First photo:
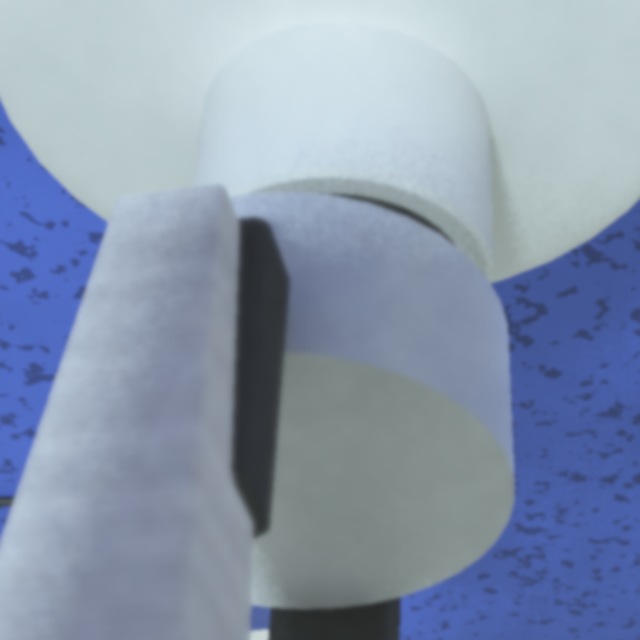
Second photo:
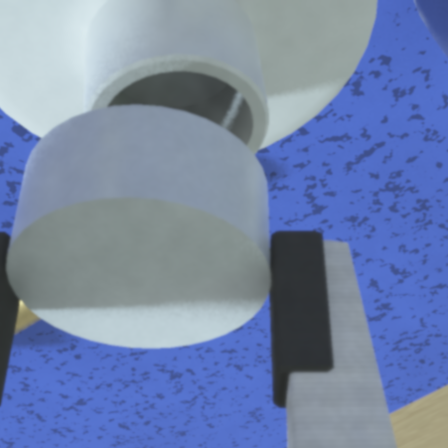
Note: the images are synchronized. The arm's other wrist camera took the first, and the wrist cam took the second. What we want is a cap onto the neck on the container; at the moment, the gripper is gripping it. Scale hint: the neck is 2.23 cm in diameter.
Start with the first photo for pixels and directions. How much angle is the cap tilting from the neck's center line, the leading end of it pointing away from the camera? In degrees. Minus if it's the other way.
6

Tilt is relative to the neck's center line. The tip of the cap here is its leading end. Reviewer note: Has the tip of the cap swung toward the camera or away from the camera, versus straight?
The tip has swung 6° away from the camera.

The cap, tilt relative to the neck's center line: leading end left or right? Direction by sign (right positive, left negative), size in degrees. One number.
0

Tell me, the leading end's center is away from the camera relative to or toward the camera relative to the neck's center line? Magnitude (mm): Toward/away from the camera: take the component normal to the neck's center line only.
toward, 3.6 mm

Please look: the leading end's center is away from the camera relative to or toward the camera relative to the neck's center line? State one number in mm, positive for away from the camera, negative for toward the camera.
-3.6

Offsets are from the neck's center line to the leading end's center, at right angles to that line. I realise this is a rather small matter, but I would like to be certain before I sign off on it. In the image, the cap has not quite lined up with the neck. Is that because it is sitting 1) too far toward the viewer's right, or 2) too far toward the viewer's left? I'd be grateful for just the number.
2

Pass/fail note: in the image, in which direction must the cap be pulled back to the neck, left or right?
Right
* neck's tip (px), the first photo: [340, 277]
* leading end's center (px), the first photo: [302, 342]
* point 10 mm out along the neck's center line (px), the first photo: [335, 392]
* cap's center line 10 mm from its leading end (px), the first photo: [293, 462]
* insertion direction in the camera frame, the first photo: [-0.01, -0.87, 0.50]
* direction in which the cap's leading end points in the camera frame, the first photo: [-0.02, -0.81, 0.58]
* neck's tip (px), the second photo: [178, 129]
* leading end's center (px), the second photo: [148, 192]
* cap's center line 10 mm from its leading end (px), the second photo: [142, 262]
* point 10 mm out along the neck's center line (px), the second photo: [183, 193]
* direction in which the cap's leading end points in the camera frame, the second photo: [-0.02, -0.81, 0.58]
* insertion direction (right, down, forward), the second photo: [-0.11, -0.82, 0.56]
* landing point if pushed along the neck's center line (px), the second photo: [145, 140]
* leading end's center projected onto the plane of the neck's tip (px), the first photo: [308, 243]

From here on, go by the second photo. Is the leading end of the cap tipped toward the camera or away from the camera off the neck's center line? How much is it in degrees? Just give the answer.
away, 1 degree
